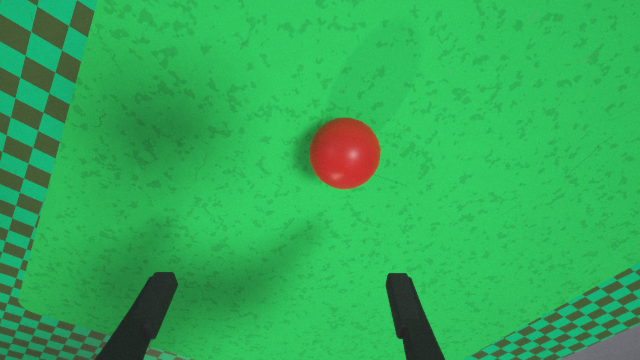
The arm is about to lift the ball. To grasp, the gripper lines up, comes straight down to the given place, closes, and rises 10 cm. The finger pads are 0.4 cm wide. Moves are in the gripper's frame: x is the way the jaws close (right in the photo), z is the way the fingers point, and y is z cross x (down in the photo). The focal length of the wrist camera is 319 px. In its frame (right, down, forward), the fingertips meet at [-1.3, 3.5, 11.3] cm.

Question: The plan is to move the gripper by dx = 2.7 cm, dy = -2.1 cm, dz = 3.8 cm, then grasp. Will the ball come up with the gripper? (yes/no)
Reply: no

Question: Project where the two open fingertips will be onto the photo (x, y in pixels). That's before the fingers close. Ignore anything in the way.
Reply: [263, 170] and [439, 172]

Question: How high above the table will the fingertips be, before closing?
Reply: 2.8 cm

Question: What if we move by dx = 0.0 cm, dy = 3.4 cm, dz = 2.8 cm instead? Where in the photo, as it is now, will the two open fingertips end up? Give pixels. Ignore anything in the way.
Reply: [213, 275] and [365, 276]

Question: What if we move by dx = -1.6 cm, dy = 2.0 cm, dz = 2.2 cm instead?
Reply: [167, 267] and [334, 267]
